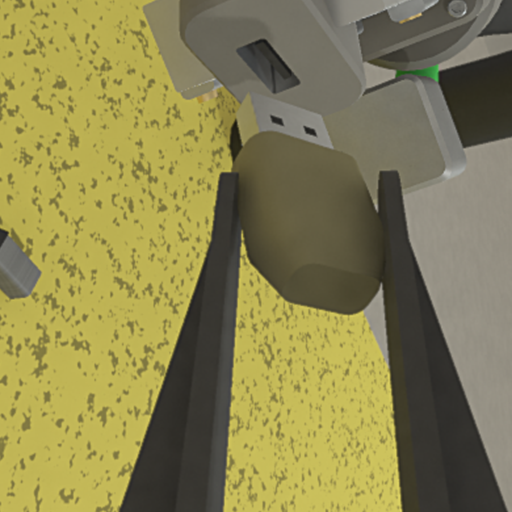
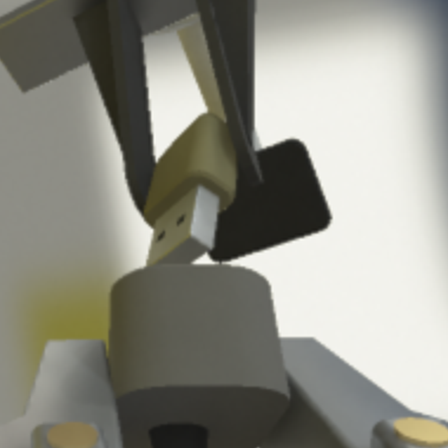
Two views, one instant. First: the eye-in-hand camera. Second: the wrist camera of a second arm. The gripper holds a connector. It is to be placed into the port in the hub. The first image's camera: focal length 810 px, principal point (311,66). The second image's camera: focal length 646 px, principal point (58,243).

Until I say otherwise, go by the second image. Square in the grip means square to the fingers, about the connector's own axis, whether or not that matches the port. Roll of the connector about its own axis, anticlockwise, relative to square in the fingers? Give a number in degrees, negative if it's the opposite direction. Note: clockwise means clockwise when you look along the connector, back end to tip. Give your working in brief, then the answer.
Across its tip, its midline runs from (165,253) to (188,267)
Square in the fingers, that would run from (171,250) to (182,269)
So it's rolled about 30° clockwise
Answer: -30

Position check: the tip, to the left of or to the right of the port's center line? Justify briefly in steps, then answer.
Tip at (177,260), port at (170,321)
Gap along the axis ≈ 12.0 mm
Pushed straight in, it lands at (183,329)
Its miss has a component of 12.3 px to the right
Scale that way ≈ 6.93 px/mm
Offset = 12.3 / 6.93 = 1.8 mm
Answer: Right

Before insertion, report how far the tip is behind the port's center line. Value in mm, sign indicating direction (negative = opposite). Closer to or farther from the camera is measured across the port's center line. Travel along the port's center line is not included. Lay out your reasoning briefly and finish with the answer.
The second image: tip at (177,260), port at (170,321)
The first image: tip at (278,114), port at (269,67)
Let g be the gap along the axis, d the offset away from the second image's camera, and s the offset to the right in the second image
s ≈ 1.8 mm
In the second image it looks 9.6 mm out along the axis: 0.9 g - 0.43 d = 9.6
In the first image it looks 0.8 mm across the axis (right is positive): -0.3 d + 0.95 s = 0.8
Solving: g = 12.1 mm, d = 3.0 mm
Answer: +3.0

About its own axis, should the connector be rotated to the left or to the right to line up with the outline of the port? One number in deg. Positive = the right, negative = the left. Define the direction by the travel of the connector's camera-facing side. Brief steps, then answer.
Across its tip, its midline runs from (165,253) to (188,267)
Matched to the port, that would run from (162,258) to (191,263)
So it's rolled about 32° to the right
Answer: -32

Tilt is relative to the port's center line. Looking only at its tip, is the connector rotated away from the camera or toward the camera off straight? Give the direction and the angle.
Toward the camera, 13°

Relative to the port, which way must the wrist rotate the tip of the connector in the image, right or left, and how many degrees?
Right, 11 degrees

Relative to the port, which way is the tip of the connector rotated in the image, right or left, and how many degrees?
Left, 11 degrees
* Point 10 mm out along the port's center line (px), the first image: (273,117)
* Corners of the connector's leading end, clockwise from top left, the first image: (248,89), (321,114), (307,137), (234,114)
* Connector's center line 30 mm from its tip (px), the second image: (198,145)
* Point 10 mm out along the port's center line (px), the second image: (165,262)
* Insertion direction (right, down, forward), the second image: [-0.03, 0.84, -0.54]
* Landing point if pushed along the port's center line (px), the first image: (273,52)
